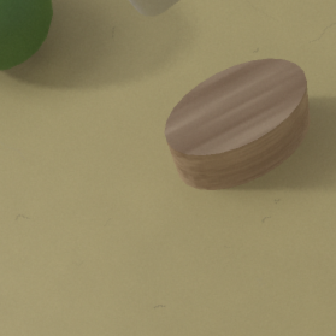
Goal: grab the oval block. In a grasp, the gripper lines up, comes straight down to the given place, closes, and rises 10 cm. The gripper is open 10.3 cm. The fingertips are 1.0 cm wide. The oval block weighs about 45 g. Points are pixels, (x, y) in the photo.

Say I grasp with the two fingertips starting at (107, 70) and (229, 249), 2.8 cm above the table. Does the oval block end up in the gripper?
No
